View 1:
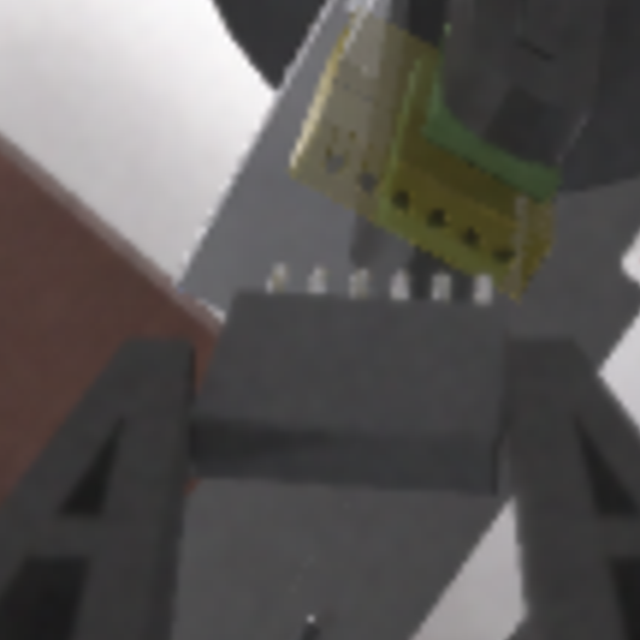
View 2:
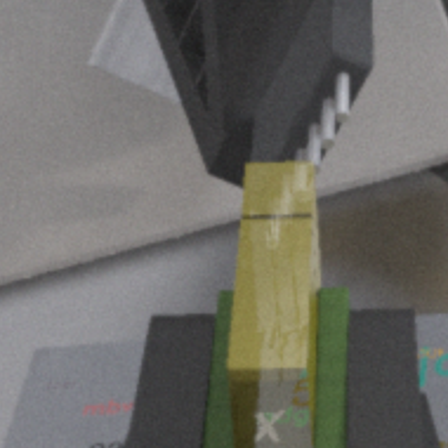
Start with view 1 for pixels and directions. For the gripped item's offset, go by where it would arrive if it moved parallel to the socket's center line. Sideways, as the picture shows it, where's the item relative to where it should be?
Too far left
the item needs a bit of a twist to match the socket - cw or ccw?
cw
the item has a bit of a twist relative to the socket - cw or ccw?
ccw
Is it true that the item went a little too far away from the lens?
Yes
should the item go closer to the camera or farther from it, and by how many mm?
closer to the camera, 1 mm
